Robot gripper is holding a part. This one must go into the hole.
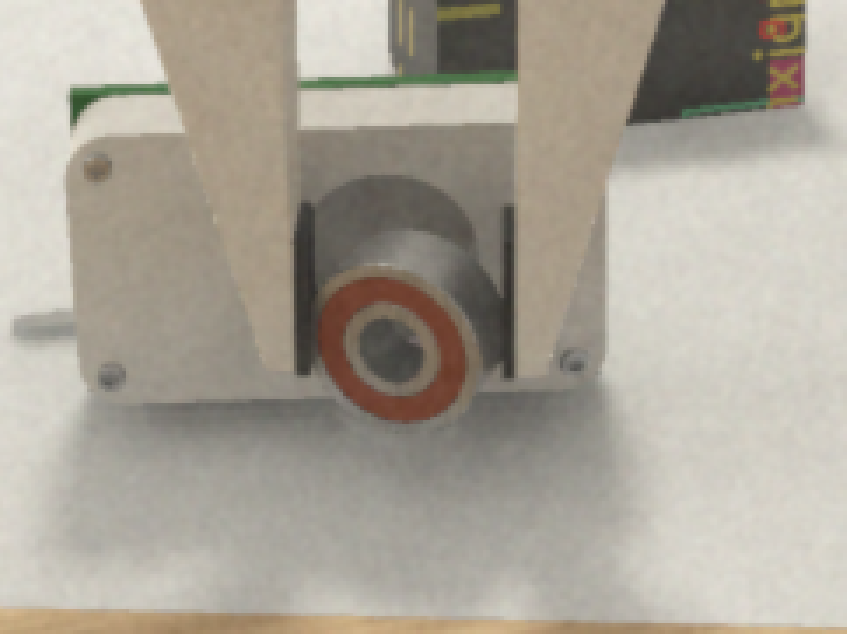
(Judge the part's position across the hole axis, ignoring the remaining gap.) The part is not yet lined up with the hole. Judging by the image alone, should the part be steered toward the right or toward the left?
Toward the left
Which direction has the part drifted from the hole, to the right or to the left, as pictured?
It has drifted to the right.
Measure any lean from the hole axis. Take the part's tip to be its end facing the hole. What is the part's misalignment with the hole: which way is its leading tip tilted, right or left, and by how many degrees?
Right, 23 degrees
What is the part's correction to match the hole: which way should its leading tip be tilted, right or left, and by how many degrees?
Left, 23 degrees
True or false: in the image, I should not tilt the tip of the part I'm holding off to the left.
False
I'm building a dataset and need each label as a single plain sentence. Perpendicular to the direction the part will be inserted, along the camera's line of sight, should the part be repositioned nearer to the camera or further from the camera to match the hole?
It should be repositioned nearer to the camera.
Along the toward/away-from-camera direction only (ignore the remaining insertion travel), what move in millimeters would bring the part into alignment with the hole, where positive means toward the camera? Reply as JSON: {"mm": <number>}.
{"mm": 4.2}
